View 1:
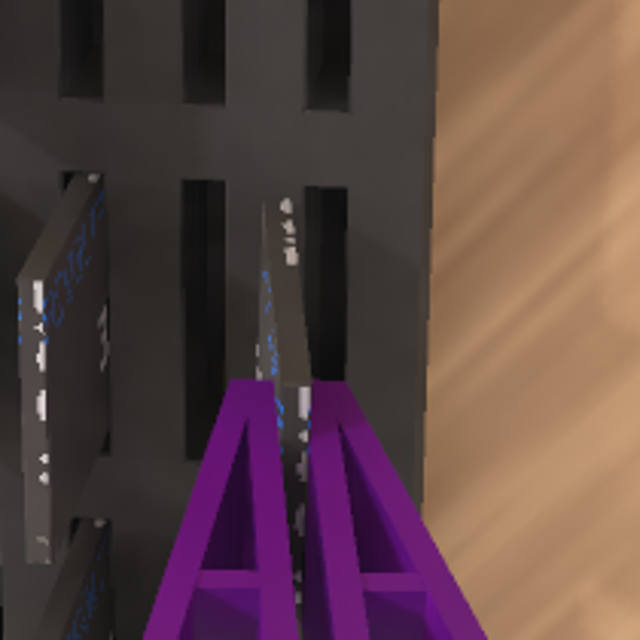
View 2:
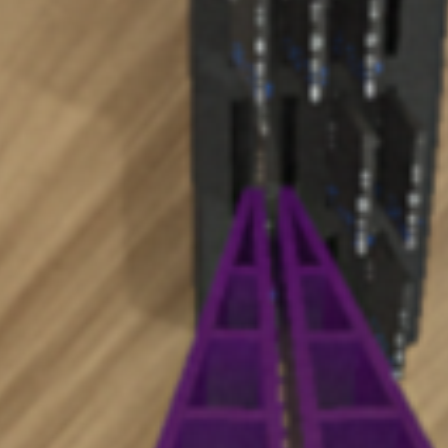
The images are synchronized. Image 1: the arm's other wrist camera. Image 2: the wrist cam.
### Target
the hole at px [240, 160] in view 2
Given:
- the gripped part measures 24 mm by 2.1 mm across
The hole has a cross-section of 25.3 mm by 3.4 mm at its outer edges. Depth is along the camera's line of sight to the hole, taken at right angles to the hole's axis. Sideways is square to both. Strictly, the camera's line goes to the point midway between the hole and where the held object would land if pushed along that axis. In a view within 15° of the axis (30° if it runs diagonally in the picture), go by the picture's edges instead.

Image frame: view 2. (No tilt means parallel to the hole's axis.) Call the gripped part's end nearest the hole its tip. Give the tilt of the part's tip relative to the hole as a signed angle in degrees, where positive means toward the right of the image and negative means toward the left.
+9°

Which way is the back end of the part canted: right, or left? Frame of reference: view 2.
It's canted left.

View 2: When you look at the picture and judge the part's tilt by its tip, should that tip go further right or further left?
The tip should go further left.

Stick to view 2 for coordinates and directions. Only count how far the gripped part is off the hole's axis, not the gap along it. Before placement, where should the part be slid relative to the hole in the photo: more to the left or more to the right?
It should be slid more to the left.

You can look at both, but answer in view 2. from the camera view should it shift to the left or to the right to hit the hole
to the left

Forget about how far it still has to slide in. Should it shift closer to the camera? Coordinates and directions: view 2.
Yes

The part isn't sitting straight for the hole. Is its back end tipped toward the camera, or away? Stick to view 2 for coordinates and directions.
Toward

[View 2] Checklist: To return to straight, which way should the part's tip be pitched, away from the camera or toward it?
The tip should be pitched 4° toward the camera.

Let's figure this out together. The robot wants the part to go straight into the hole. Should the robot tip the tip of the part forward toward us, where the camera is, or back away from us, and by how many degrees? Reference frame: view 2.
Forward toward us, 4 degrees.
